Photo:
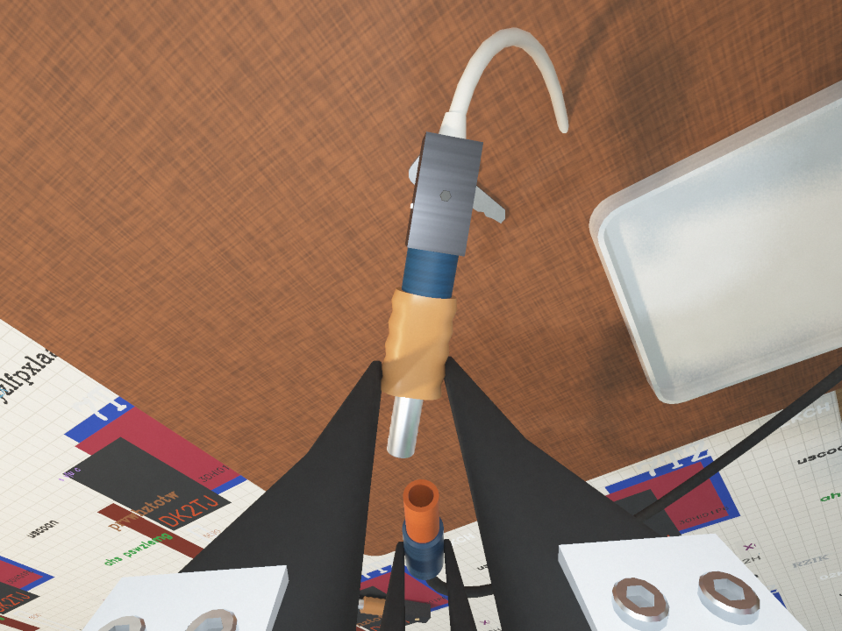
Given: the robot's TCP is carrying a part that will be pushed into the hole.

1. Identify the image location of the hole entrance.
[420, 495]
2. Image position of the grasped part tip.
[400, 451]
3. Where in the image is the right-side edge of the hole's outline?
[433, 494]
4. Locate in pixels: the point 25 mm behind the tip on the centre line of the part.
[414, 367]
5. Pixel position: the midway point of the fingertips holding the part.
[412, 368]
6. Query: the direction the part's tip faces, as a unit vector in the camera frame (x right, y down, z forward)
[-0.16, 0.97, 0.20]
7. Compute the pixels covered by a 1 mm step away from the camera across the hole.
2.7
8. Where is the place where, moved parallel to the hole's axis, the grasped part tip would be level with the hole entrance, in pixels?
[406, 510]
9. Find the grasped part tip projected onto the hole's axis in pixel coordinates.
[417, 435]
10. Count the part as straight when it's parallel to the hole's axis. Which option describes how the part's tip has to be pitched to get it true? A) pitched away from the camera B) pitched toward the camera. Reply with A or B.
A
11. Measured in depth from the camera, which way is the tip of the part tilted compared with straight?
Toward the camera
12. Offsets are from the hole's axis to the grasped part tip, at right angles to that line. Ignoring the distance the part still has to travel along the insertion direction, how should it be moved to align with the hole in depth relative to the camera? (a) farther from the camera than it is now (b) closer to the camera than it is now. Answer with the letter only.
a
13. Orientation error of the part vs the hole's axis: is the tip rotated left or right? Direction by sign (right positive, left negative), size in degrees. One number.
-13
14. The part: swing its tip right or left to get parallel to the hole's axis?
Right
